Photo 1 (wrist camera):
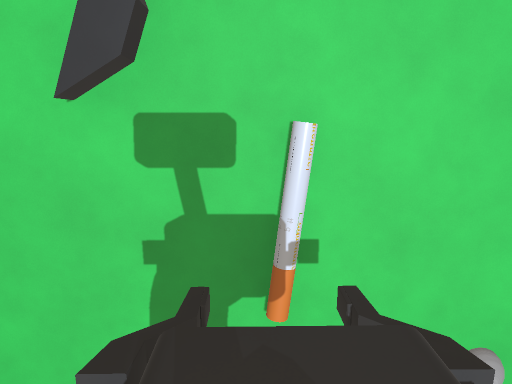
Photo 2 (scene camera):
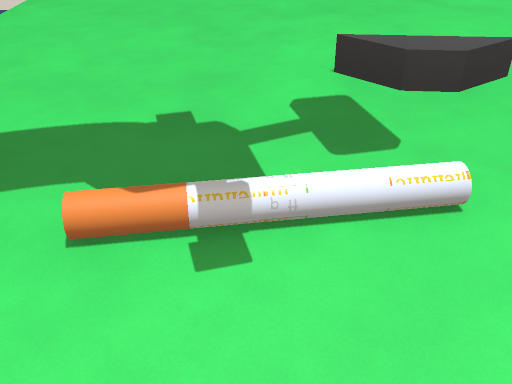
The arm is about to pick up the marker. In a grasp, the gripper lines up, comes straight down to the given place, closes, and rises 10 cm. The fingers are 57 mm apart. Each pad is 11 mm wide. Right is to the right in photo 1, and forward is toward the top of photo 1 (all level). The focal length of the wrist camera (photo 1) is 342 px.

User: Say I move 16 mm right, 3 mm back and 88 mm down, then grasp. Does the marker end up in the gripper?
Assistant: Yes
